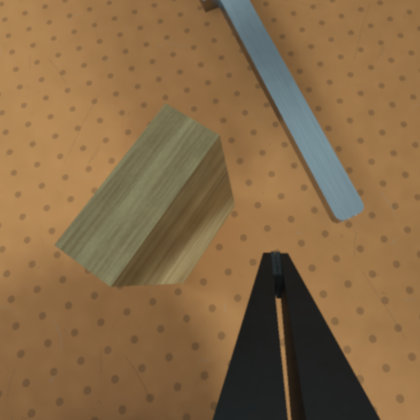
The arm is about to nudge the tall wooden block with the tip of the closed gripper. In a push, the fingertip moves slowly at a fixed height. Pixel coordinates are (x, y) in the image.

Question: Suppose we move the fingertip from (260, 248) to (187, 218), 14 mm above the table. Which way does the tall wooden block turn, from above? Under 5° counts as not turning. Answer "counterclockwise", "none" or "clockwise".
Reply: counterclockwise
